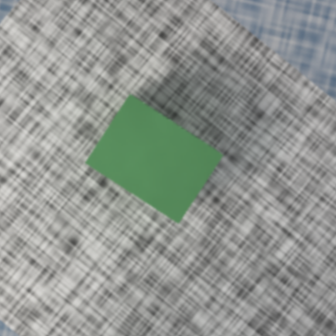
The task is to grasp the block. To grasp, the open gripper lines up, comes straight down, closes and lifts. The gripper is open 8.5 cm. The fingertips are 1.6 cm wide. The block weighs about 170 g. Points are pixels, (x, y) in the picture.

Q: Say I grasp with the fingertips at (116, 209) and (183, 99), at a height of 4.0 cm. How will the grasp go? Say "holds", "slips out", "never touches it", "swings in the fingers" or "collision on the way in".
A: holds
